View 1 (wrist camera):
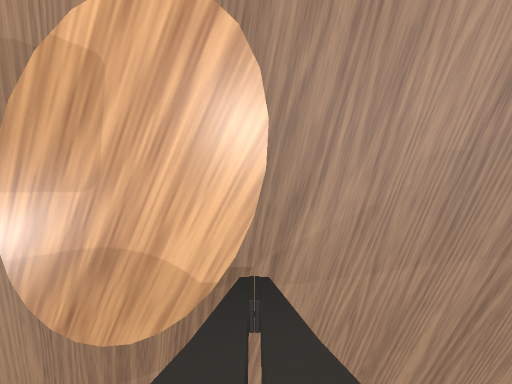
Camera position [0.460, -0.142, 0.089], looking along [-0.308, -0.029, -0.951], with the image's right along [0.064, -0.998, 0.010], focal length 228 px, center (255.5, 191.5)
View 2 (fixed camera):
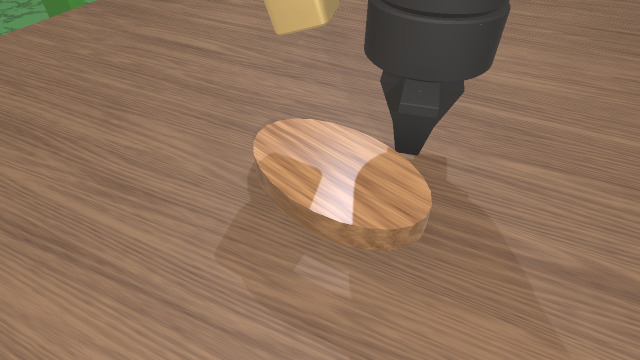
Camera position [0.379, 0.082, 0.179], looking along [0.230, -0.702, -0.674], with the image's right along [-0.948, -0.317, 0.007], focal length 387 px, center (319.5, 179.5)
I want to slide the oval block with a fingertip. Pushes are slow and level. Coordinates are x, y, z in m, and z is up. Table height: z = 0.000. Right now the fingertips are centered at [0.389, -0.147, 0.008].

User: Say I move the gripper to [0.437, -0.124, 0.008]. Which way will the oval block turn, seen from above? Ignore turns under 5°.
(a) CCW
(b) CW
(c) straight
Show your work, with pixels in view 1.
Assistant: The push goes from [254, 290] to [199, 178].
In view 1, it goes mostly up.
The center of mass is at [138, 198].
The push's line passes right of the center of mass.
Pushing up, right of the center of mass, turns it counterclockwise.
Answer: a

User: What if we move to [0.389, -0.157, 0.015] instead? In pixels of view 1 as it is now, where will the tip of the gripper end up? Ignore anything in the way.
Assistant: [280, 303]

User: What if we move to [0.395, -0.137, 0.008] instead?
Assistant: [233, 277]
